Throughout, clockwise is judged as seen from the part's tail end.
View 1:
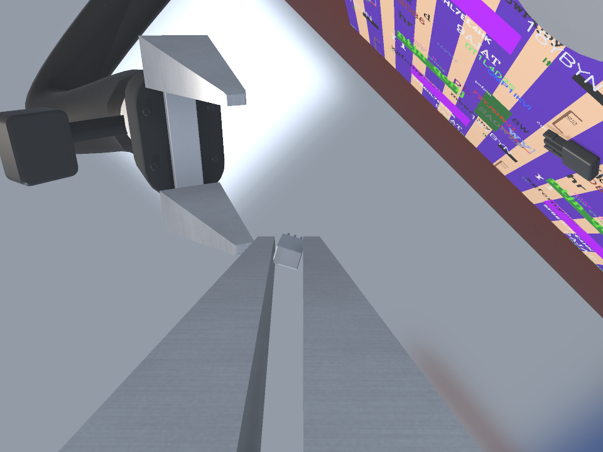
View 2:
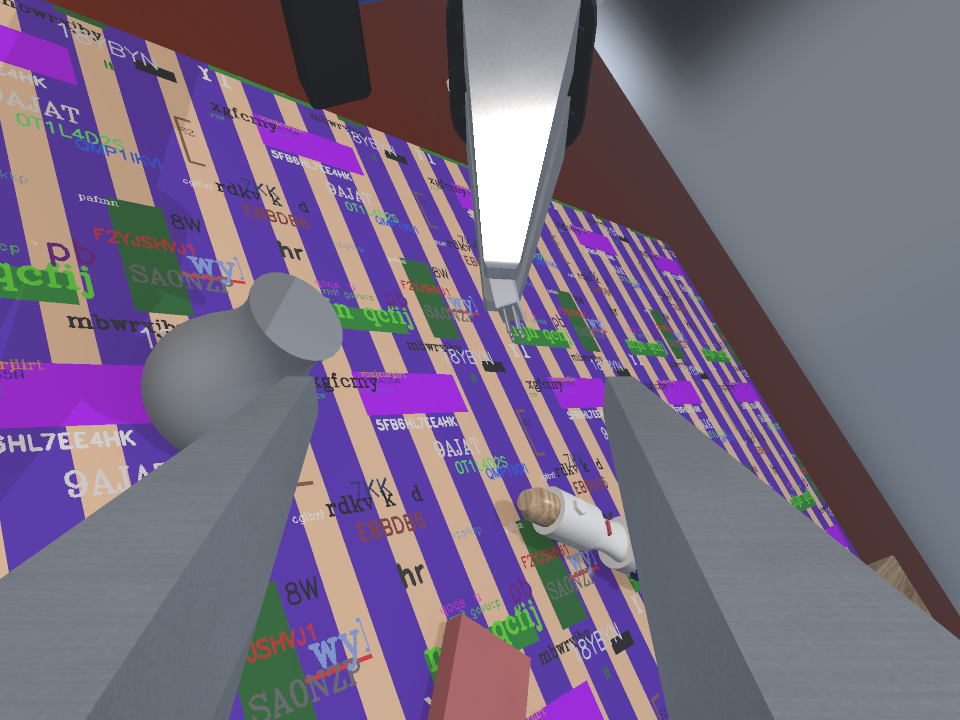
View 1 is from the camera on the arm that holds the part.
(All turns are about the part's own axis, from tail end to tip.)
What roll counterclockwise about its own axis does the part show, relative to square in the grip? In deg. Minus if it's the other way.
-16

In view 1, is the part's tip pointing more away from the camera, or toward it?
away

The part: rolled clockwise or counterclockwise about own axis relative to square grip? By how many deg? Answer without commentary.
clockwise, 16°
